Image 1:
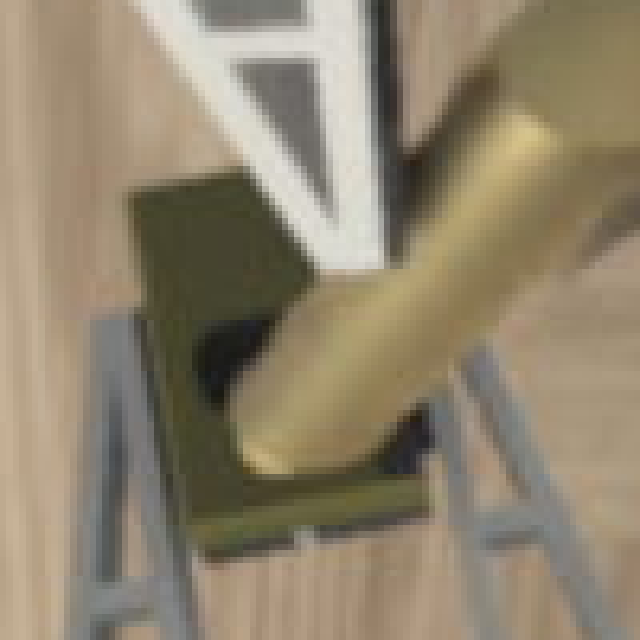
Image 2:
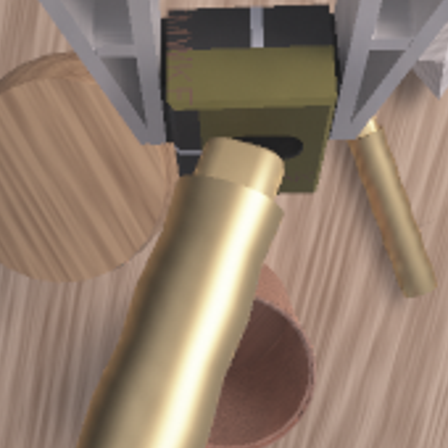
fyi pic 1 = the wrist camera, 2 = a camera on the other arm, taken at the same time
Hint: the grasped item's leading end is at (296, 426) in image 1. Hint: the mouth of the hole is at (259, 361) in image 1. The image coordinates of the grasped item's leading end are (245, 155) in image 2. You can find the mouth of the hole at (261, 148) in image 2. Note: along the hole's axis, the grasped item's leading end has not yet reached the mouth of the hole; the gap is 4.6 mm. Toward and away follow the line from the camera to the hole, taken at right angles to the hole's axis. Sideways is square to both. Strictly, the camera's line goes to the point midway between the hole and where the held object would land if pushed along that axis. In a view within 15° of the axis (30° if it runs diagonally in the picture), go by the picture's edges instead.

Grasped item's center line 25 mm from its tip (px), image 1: (370, 340)
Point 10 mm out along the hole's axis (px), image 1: (245, 331)
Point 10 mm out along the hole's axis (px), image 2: (264, 210)
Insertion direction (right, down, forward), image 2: [-0.02, -0.92, 0.40]
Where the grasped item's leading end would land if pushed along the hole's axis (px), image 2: (244, 126)
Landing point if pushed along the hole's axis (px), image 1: (302, 438)
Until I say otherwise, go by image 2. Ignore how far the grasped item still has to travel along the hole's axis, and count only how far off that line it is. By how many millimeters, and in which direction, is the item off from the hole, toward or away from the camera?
8.5 mm toward the camera
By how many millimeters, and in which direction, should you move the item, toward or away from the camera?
8.5 mm away from the camera
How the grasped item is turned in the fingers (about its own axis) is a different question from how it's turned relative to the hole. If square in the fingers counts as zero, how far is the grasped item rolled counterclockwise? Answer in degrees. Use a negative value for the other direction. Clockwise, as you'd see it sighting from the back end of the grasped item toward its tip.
14
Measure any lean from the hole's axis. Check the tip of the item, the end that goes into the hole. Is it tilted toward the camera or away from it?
Away from it
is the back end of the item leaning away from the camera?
no
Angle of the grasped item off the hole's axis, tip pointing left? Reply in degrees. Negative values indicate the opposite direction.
-20
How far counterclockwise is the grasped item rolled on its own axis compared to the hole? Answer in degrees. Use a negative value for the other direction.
4
